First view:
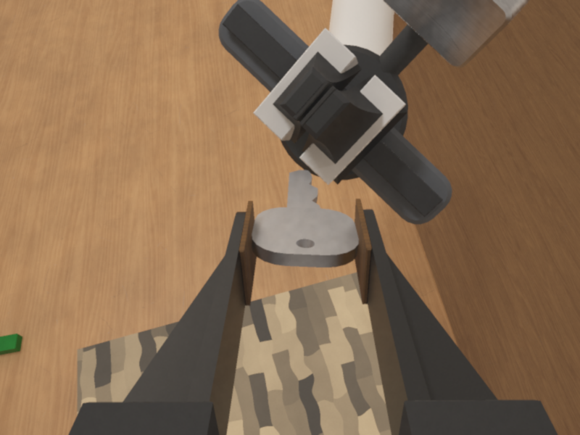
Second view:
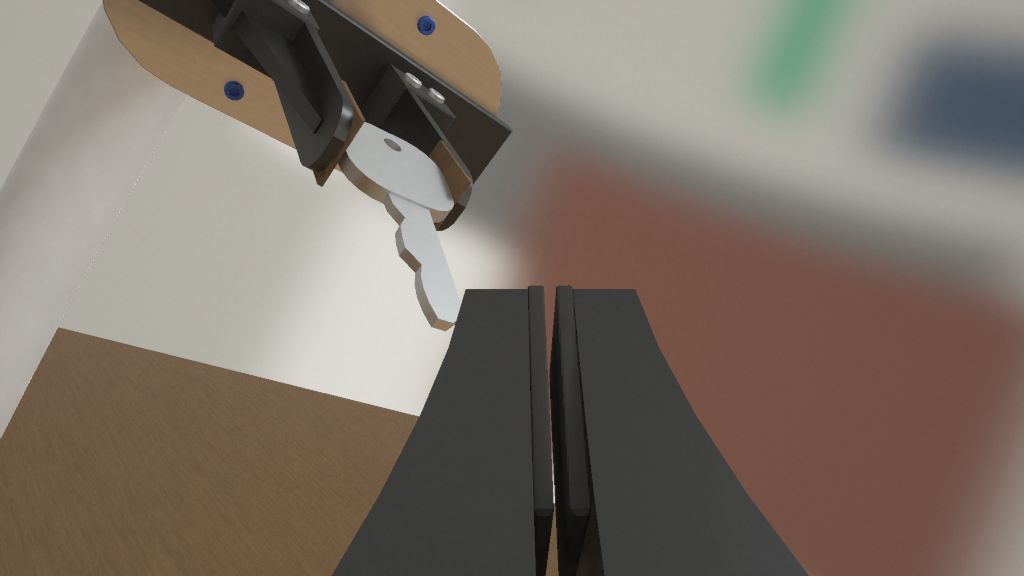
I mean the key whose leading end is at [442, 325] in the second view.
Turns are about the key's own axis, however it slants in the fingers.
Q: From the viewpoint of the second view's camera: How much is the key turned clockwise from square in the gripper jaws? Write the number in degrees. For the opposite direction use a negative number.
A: -4
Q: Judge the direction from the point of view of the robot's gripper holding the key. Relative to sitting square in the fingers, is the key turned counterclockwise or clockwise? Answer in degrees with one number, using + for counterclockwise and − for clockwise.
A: -4
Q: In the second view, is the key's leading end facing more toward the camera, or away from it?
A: Toward
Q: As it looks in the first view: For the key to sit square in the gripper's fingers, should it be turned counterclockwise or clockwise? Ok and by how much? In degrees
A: Counterclockwise, 4 degrees
